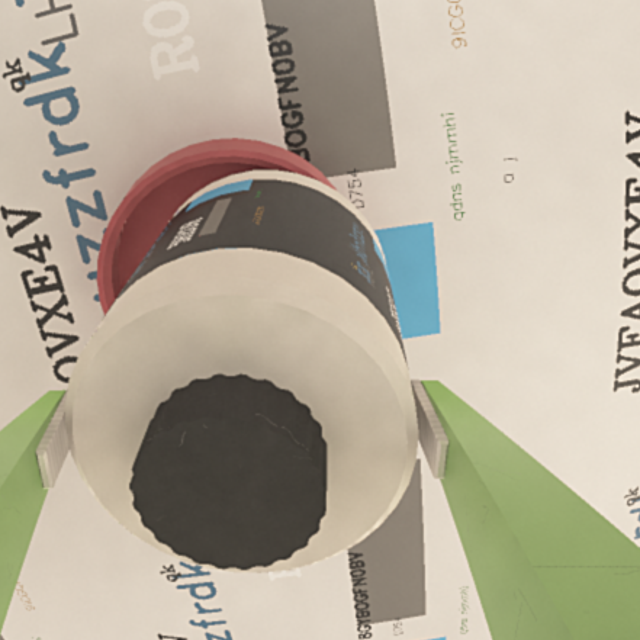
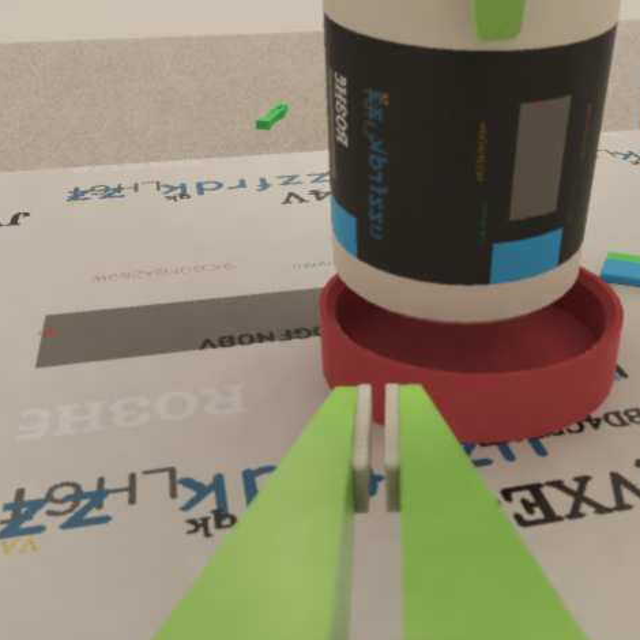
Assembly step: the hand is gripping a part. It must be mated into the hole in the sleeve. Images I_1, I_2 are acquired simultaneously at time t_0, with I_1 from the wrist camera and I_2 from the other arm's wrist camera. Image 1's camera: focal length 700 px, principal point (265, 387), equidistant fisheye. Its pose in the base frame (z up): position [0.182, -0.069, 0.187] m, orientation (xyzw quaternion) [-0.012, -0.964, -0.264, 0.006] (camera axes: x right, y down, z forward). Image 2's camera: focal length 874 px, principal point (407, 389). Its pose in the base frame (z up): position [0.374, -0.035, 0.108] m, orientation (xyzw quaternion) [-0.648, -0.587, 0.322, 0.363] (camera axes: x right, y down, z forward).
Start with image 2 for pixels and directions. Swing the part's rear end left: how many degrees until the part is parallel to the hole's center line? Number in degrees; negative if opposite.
1
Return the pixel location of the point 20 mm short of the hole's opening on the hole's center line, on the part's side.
(474, 219)
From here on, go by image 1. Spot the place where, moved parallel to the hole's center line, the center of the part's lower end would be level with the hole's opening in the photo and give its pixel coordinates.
(269, 274)
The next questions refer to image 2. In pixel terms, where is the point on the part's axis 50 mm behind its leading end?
(467, 51)
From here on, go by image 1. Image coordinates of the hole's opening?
(231, 283)
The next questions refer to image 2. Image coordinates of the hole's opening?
(470, 299)
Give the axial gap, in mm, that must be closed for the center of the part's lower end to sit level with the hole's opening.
5.4 mm
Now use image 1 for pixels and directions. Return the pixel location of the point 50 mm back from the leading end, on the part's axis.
(250, 380)
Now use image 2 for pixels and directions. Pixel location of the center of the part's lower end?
(455, 261)
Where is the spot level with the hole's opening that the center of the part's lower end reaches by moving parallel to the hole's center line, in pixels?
(454, 282)
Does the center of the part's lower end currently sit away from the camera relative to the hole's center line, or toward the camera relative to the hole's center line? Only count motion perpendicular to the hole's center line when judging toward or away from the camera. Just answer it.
away
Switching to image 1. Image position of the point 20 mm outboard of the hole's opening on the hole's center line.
(229, 315)
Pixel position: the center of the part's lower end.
(269, 282)
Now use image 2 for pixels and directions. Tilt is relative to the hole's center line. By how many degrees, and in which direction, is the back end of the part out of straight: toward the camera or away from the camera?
6°, toward the camera
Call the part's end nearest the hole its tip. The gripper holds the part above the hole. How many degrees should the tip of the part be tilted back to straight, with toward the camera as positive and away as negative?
+6°
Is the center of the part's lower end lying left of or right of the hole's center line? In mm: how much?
left, 4.0 mm
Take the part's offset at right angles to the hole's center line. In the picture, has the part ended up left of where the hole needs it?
Yes
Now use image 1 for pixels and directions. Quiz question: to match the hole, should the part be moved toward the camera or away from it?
Away from it
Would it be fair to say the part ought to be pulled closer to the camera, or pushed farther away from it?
pushed
